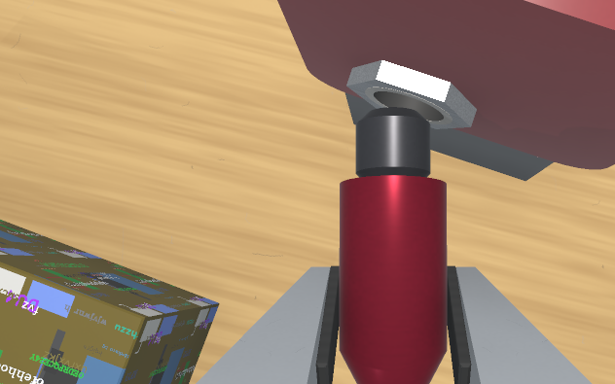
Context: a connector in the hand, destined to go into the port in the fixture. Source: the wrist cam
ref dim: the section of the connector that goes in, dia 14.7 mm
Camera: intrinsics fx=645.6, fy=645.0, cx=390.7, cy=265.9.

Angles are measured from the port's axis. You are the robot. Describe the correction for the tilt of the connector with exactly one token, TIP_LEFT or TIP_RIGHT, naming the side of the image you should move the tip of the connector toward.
TIP_RIGHT
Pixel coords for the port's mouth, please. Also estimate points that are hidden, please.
(408, 106)
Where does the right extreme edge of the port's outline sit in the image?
(443, 118)
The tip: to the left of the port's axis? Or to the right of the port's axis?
left
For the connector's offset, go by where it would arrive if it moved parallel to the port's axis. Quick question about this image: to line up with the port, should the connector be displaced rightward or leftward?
It should be displaced rightward.
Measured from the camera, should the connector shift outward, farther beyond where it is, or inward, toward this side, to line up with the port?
Outward
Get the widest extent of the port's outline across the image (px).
74 px
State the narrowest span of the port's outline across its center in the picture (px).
18 px
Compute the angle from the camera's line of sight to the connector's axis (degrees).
75°
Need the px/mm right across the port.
5.0
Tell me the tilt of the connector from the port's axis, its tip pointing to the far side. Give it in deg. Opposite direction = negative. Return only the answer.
3
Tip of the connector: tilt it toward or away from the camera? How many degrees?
Toward, 3°
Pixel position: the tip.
(393, 114)
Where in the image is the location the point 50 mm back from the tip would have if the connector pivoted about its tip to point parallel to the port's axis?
(313, 354)
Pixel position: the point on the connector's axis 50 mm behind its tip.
(393, 368)
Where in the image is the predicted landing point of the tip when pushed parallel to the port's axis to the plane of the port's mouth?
(398, 99)
